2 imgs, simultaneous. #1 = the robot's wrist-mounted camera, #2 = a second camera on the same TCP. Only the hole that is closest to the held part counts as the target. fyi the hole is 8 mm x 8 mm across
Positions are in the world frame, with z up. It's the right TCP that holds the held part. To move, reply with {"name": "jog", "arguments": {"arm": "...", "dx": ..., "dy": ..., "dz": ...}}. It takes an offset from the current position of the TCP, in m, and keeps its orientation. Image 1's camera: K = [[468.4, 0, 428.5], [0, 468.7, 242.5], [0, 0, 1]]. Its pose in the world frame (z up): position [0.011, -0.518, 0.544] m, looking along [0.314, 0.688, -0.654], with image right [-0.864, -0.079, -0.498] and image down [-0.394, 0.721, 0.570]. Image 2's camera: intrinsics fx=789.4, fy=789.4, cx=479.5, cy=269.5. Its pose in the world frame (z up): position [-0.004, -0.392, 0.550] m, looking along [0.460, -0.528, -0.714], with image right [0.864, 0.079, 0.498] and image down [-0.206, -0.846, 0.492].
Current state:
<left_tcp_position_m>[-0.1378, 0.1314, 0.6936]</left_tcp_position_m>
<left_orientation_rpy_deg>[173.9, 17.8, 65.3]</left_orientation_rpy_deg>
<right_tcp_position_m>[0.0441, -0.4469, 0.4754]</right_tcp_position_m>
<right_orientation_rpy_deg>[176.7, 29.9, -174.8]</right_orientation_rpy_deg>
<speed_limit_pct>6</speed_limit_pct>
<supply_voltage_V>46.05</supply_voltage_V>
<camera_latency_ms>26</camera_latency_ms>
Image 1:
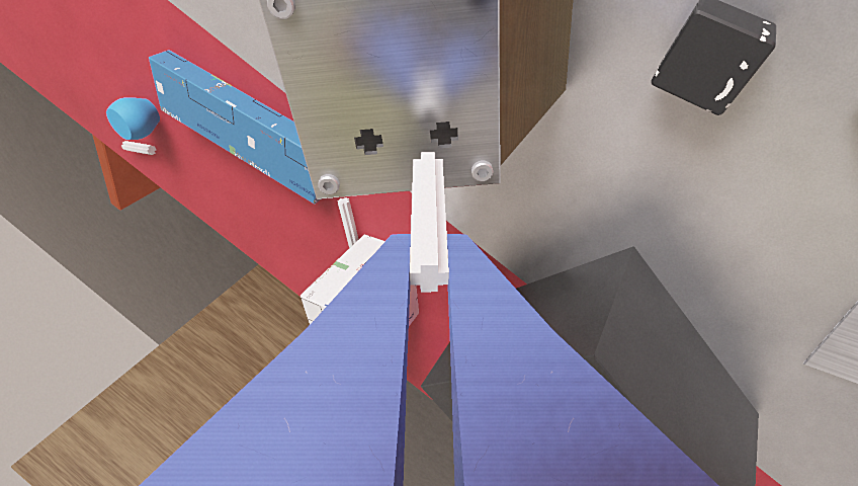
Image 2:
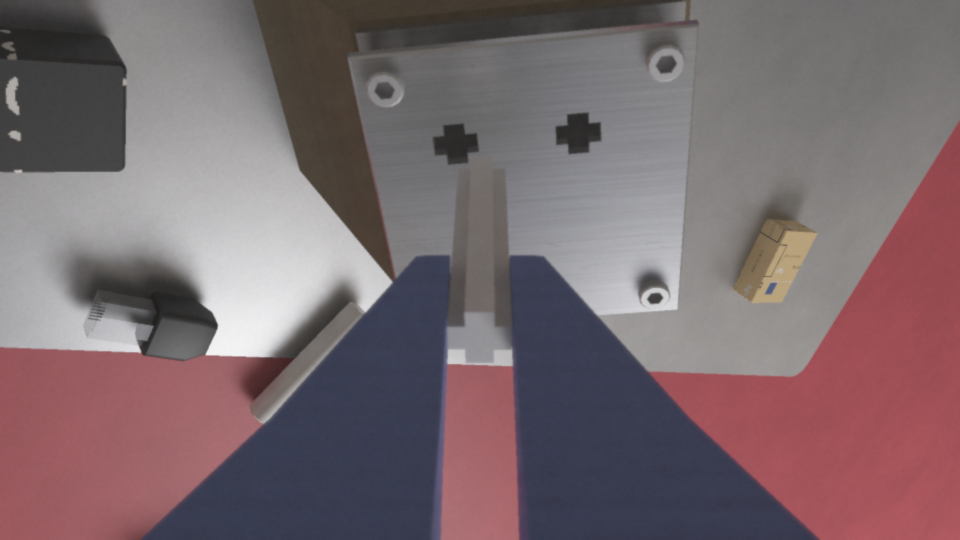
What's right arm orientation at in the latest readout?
[176.7, 29.9, -174.8]
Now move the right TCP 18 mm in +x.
{"name": "jog", "arguments": {"arm": "right", "dx": 0.0180, "dy": 0.0000, "dz": 0.0000}}
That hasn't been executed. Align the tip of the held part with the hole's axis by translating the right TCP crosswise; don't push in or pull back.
{"name": "jog", "arguments": {"arm": "right", "dx": -0.0038, "dy": -0.0021, "dz": -0.0024}}
